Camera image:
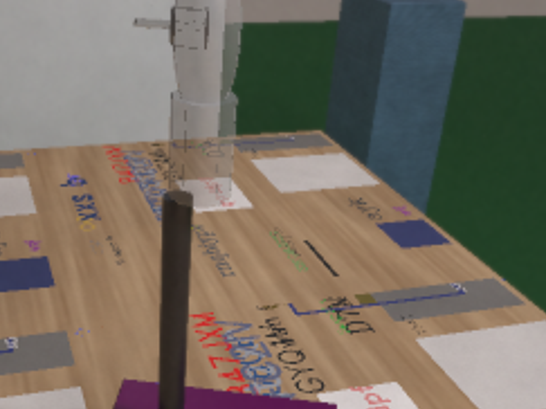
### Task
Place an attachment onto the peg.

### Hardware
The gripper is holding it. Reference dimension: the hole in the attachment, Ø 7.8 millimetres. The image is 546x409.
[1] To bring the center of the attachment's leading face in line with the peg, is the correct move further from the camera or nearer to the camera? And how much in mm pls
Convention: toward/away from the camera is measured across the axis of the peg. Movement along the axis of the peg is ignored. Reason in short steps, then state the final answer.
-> Leading end at (199, 194), peg at (177, 196)
Gap along the axis ≈ 0.4 mm
Pushed straight on, it lands at (199, 196)
Its miss has a component of 0.7 px further from the camera
Scale that way ≈ 1.78 px/mm
Offset = 0.7 / 1.78 = 0.4 mm
Final answer: nearer, 0.4 mm
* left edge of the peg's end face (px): (162, 195)
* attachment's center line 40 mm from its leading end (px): (207, 17)
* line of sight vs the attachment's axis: 66°
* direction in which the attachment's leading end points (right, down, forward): [-0.04, 0.88, 0.48]
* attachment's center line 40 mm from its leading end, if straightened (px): (207, 17)
